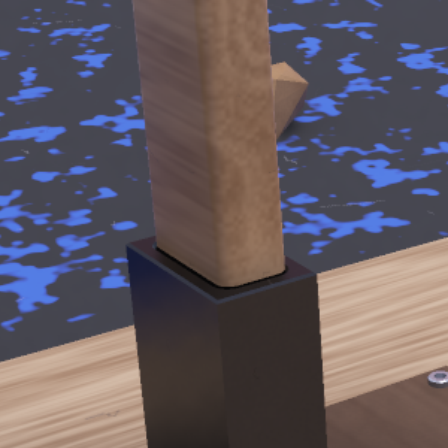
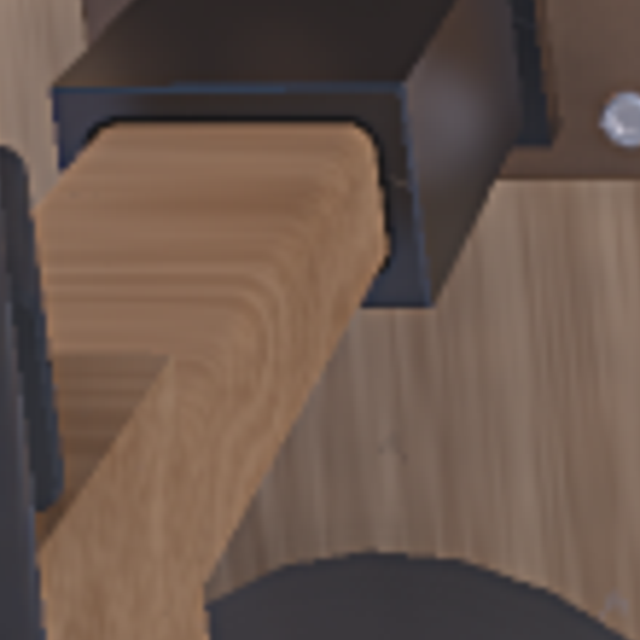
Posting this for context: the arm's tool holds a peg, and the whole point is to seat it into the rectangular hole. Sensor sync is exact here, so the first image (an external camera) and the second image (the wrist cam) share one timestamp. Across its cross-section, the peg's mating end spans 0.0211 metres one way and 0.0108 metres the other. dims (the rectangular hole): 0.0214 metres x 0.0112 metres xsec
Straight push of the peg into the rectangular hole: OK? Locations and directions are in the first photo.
Yes. It's lined up and straight, so guide it straight in.
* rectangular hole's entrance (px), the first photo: (219, 257)
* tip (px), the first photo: (219, 256)
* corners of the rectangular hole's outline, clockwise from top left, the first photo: (149, 243), (216, 225), (292, 270), (223, 291)
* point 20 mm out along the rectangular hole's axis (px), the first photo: (208, 125)
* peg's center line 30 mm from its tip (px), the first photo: (203, 55)
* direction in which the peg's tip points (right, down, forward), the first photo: [-0.01, 0.88, 0.47]
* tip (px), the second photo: (236, 198)
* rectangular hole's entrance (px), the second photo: (235, 197)
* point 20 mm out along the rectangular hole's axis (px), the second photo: (161, 303)
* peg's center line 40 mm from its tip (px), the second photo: (73, 431)
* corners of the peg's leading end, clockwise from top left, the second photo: (88, 126), (371, 123), (390, 273), (106, 271)
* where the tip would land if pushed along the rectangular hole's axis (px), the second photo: (237, 198)
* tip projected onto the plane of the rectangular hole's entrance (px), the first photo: (220, 257)
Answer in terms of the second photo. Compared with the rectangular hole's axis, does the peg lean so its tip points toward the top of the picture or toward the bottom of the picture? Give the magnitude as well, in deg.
0 degrees
